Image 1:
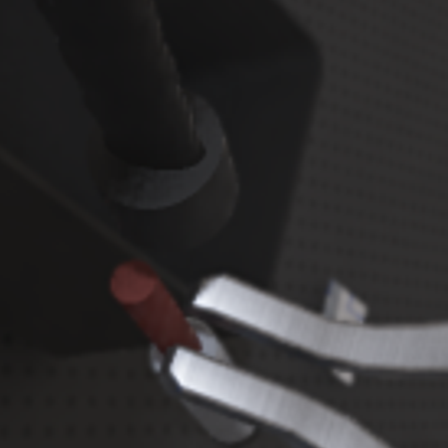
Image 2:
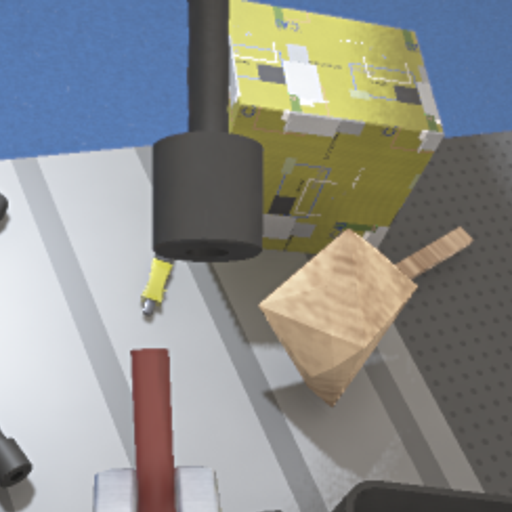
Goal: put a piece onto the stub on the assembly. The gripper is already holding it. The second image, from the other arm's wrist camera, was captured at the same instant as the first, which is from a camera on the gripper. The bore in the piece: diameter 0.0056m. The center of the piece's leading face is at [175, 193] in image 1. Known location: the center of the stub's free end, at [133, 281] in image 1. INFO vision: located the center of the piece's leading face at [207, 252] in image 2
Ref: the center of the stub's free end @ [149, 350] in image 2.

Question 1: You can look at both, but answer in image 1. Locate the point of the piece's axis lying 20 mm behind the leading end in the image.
[140, 112]
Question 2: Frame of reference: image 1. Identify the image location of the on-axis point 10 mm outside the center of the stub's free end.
[112, 253]
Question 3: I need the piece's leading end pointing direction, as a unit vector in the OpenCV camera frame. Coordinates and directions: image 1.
[-0.01, 0.50, 0.86]
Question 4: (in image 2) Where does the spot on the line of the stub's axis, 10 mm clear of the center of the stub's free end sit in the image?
[146, 273]
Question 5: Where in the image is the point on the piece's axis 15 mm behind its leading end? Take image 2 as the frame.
[208, 129]
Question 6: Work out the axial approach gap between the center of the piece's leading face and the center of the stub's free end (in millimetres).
11.6 mm
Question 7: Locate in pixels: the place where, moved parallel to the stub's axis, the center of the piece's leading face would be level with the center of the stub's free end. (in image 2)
[210, 345]
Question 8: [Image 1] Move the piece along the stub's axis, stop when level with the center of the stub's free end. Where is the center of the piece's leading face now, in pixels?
[194, 229]
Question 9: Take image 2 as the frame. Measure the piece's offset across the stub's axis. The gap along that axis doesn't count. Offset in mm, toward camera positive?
4.4 mm
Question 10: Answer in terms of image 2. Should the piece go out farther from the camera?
Yes
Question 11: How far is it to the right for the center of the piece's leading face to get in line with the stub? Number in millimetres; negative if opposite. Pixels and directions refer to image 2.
-8.0
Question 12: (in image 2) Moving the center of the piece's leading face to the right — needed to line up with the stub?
no
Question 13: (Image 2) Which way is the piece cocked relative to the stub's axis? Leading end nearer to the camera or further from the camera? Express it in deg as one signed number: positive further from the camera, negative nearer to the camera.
+1
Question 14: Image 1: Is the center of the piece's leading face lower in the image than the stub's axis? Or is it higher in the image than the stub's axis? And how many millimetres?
higher, 6.3 mm
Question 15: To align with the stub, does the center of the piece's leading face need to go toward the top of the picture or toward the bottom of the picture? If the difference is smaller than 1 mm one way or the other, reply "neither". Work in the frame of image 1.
down
